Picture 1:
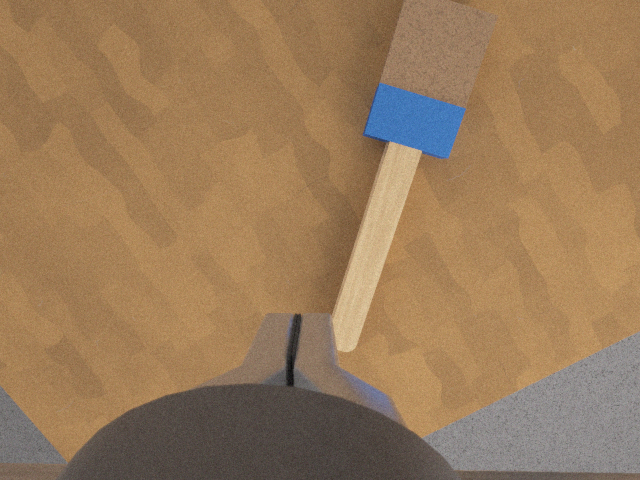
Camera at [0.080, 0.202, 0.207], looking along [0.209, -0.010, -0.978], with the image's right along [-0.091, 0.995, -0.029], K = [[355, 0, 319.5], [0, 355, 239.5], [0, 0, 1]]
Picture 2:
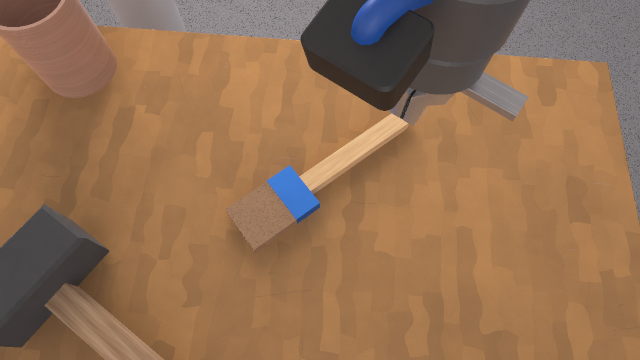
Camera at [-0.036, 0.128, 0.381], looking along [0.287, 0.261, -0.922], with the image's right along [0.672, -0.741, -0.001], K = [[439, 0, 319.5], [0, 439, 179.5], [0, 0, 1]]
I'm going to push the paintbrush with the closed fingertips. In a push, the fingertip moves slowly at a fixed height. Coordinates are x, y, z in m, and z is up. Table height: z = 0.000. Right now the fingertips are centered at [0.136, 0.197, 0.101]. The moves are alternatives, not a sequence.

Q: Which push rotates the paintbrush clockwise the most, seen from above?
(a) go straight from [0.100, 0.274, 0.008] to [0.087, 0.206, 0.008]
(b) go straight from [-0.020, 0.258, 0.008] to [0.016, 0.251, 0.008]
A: (a)
